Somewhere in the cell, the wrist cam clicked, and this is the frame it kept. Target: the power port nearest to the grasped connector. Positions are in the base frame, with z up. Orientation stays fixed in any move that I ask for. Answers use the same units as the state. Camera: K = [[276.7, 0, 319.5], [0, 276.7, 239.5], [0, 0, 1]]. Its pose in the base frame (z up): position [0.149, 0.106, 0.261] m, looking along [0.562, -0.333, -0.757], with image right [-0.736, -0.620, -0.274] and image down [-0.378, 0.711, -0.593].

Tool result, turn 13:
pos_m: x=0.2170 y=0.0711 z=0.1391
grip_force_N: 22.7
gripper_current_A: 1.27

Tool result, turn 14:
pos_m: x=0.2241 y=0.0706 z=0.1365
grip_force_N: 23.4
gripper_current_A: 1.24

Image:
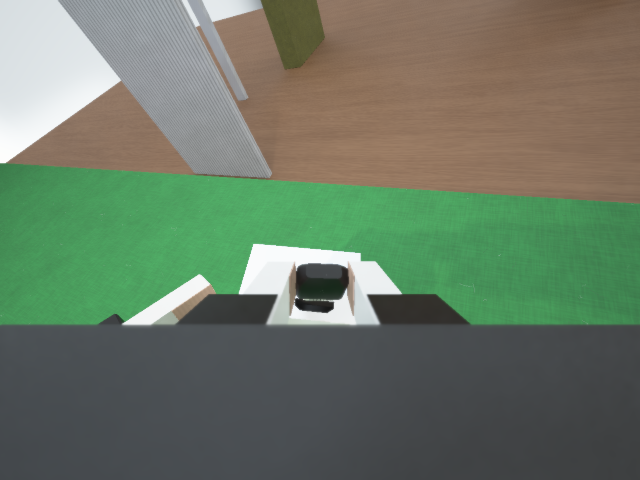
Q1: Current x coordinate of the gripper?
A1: 0.2241 m
